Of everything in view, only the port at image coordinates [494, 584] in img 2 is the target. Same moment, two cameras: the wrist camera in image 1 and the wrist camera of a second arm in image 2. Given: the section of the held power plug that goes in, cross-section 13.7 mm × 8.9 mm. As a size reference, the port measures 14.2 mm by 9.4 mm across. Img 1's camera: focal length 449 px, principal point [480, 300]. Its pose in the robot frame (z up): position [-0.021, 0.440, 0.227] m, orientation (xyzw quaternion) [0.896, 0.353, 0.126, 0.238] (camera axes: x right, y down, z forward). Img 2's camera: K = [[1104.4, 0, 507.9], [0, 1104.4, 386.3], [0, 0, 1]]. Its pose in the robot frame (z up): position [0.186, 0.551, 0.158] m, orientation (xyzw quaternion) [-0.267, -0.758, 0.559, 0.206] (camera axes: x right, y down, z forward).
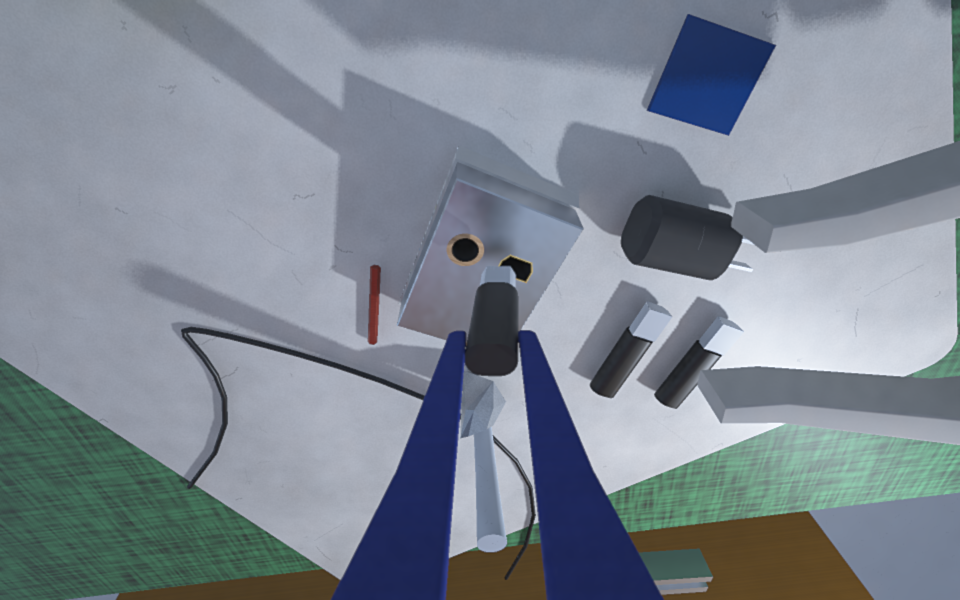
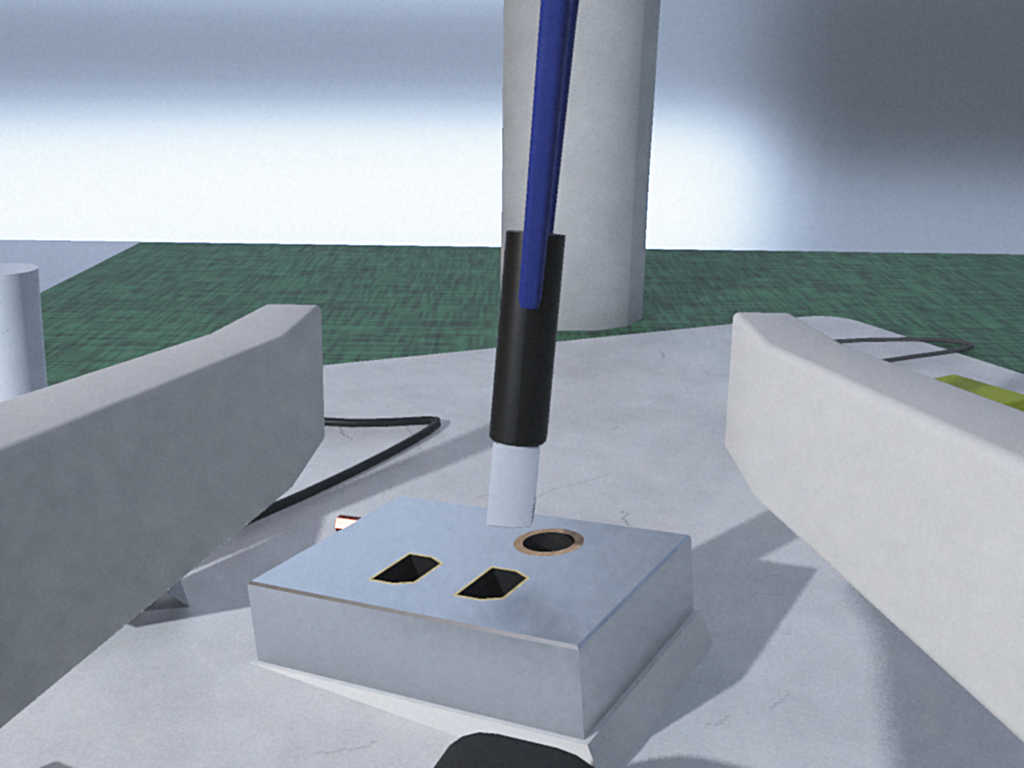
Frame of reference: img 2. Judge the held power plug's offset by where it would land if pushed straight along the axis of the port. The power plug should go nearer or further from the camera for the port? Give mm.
Nearer, 8 mm.
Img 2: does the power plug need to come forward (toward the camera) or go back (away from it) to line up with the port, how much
forward, 8 mm
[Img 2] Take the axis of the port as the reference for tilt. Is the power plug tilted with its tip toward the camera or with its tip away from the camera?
It's tilted 4° with its tip toward the camera.
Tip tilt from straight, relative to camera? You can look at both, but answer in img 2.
4° toward the camera.
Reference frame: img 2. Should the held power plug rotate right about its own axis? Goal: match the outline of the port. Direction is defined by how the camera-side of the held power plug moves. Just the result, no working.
No
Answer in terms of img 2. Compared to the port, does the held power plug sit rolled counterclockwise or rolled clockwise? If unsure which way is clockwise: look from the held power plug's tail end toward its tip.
Counterclockwise
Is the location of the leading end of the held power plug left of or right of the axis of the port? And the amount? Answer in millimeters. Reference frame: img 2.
Right, 4 mm
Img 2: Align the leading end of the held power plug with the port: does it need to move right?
No
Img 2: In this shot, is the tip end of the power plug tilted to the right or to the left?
It's tilted to the left.
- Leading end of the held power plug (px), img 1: [498, 276]
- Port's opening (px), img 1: [516, 268]
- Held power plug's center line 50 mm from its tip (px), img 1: [492, 343]
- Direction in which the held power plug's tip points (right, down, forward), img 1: [0.07, -0.47, 0.88]
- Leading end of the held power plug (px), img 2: [511, 518]
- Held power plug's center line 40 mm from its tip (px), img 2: [527, 327]
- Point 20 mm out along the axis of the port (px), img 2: [487, 491]
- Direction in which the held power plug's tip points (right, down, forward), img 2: [-0.08, 0.98, 0.17]
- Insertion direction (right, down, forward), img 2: [0.07, 0.97, 0.24]
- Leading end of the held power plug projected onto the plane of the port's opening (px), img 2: [514, 567]
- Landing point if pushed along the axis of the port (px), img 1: [497, 262]
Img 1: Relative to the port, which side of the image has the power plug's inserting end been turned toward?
Right
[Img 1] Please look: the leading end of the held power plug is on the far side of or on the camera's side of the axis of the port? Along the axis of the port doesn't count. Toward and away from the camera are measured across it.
Camera's side
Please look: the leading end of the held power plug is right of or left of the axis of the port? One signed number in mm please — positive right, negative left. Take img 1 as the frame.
-8
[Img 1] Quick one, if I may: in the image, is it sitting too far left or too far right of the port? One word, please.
left
